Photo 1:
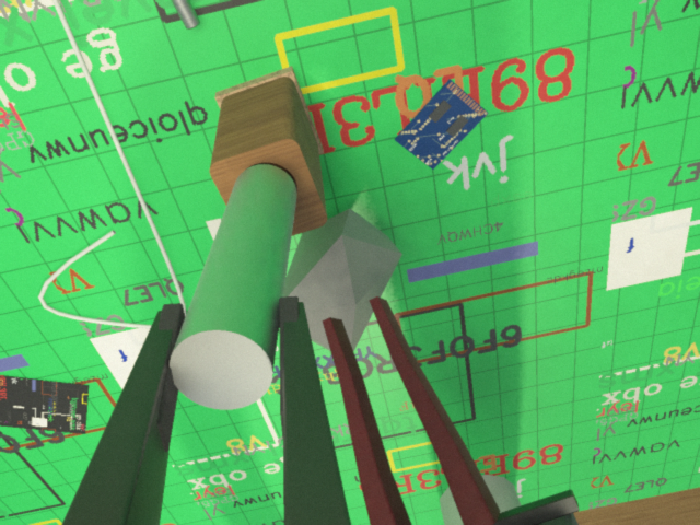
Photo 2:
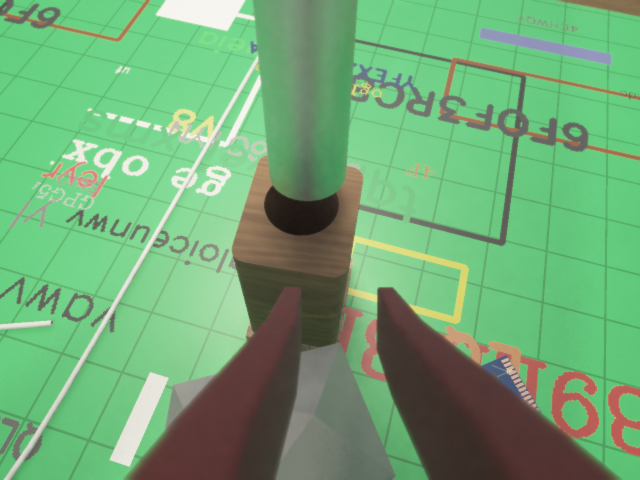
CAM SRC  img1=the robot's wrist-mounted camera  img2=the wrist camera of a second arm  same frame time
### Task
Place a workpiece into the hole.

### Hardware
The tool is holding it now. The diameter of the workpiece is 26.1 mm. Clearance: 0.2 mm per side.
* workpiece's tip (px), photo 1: [265, 194]
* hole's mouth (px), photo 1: [266, 189]
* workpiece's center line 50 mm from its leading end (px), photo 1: [250, 253]
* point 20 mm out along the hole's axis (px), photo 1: [266, 214]
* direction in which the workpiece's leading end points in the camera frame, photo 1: [-0.02, -0.50, 0.86]
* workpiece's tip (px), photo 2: [307, 172]
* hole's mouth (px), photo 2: [301, 203]
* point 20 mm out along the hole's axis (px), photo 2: [301, 168]
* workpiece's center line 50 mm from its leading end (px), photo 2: [305, 35]
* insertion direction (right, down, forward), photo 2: [-0.02, 0.50, 0.86]
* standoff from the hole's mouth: 12 mm
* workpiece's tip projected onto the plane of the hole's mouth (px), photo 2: [307, 193]
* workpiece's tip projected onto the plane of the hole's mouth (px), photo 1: [265, 179]

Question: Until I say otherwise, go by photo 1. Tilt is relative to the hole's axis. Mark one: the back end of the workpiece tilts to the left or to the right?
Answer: left

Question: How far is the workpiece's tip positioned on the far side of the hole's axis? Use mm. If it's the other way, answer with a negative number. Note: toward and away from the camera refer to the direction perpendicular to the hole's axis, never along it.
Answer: -5

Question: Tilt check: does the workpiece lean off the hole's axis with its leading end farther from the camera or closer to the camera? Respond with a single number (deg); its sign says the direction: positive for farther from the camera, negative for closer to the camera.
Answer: 6

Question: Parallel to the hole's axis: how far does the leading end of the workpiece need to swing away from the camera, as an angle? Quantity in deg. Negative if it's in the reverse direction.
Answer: -6

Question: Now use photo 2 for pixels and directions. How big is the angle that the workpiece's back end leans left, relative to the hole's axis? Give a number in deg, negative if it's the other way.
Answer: 1

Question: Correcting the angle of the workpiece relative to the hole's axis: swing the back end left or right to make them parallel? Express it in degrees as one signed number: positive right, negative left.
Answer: 1

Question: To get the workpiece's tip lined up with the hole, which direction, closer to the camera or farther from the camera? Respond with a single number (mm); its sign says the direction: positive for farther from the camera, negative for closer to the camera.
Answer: -4
